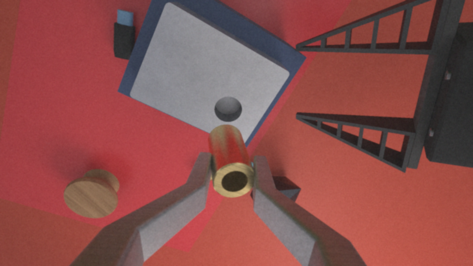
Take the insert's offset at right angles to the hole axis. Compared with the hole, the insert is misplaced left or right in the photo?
Left
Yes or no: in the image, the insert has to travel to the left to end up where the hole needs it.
No
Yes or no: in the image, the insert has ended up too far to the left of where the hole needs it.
Yes
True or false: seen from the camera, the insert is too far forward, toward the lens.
True
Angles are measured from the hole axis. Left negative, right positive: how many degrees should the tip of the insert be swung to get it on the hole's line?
6°
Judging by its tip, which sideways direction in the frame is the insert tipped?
Left
